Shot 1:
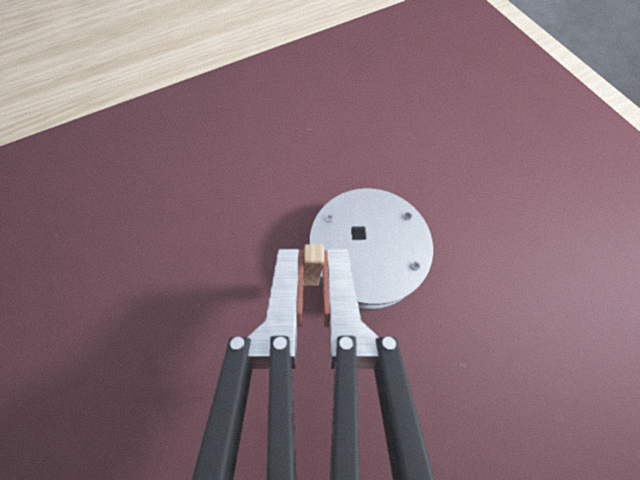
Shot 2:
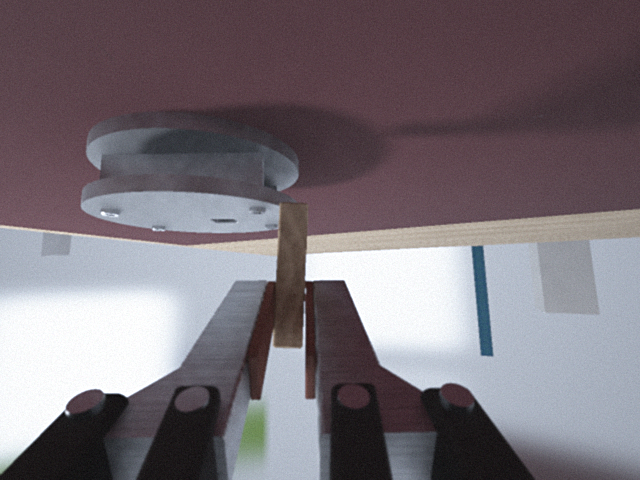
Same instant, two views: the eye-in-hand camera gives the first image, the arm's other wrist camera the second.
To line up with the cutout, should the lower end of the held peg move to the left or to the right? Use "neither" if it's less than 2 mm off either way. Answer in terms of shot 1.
right
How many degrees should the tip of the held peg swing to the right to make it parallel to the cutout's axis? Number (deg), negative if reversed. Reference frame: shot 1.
2
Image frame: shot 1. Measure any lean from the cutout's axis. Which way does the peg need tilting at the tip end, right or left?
Right
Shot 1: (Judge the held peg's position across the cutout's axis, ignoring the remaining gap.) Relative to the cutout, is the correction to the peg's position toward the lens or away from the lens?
Away from the lens
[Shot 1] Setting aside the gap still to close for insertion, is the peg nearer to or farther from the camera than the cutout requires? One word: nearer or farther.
nearer
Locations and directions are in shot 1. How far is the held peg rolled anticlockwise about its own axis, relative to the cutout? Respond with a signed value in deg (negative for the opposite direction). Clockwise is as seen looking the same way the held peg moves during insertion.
-2
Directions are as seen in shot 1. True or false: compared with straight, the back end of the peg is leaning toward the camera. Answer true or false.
false
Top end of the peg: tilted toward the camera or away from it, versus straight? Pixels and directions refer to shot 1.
Away
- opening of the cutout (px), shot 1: (358, 233)
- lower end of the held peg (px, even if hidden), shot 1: (310, 278)
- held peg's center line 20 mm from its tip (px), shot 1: (312, 267)
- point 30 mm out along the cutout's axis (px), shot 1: (366, 210)
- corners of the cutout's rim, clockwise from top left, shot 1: (350, 226), (365, 226), (366, 239), (351, 240)
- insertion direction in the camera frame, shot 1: [0.00, 0.38, 0.92]
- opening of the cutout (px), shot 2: (224, 221)
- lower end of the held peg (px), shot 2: (294, 204)
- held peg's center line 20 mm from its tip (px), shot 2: (291, 271)
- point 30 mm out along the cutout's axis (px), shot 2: (222, 300)
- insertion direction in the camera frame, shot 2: [-0.01, -0.99, 0.15]
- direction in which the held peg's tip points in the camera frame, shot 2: [0.04, -0.99, 0.12]
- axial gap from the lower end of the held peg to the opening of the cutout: 0.4 mm
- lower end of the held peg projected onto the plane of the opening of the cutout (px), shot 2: (294, 203)
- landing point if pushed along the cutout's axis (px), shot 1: (310, 278)
